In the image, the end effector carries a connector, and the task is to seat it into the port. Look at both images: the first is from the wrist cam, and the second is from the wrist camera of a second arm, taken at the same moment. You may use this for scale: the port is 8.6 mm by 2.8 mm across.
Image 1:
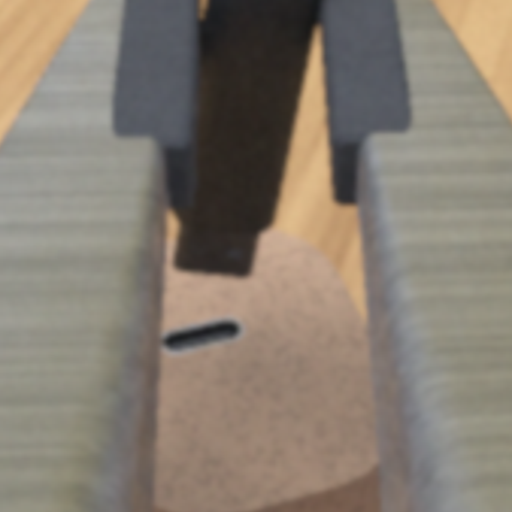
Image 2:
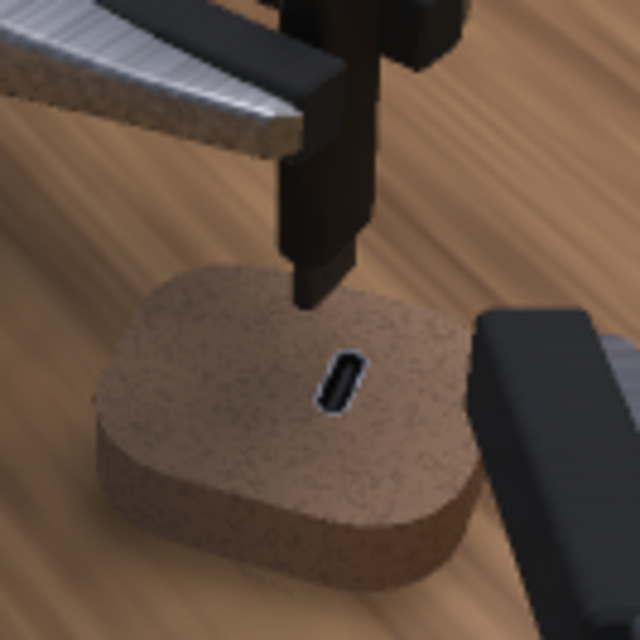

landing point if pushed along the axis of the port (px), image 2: (317, 375)
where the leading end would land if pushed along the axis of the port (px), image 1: (207, 352)
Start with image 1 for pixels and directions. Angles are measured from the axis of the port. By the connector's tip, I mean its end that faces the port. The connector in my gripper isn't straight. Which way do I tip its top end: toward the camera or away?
Toward the camera.
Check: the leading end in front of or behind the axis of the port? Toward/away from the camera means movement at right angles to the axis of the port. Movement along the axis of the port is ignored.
in front
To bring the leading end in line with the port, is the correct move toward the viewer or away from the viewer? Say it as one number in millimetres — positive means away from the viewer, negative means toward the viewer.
2.3
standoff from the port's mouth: 11.8 mm
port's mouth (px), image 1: (202, 335)
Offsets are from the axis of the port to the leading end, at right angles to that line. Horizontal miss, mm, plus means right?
0.7 mm
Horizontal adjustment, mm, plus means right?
-0.7 mm
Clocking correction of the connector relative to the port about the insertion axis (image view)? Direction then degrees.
CCW 18 deg
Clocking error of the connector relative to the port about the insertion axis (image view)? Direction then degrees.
CW 18 deg
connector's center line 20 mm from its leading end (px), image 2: (328, 129)
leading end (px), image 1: (212, 268)
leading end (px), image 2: (324, 283)
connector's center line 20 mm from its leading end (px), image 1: (243, 108)
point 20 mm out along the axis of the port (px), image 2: (353, 222)
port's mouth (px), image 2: (341, 382)
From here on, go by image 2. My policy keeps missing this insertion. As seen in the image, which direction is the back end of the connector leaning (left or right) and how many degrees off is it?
Left, 2 degrees
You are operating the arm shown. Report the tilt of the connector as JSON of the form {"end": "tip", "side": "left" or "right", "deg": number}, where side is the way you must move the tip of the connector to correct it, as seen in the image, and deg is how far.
{"end": "tip", "side": "left", "deg": 2}
